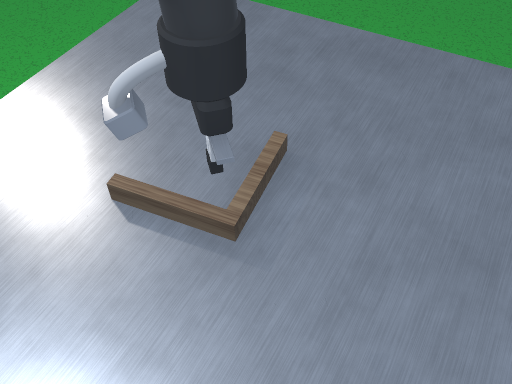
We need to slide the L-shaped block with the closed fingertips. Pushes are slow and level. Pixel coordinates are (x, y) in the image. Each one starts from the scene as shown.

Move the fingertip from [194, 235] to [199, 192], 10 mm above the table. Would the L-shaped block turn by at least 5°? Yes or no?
Yes

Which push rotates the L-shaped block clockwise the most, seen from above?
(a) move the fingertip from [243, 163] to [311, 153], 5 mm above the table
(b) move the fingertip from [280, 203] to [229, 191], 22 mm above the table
(a)

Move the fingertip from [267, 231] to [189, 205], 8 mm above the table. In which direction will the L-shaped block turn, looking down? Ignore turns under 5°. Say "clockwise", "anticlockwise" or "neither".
clockwise

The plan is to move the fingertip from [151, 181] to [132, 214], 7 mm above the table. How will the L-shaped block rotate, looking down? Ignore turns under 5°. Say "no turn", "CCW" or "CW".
CCW

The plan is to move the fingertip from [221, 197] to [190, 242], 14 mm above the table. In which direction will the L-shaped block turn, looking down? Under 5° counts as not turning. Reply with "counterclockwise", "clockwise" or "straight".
clockwise

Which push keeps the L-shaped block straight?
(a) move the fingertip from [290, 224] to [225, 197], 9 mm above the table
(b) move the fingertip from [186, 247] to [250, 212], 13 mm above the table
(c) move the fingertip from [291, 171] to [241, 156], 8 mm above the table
(a)
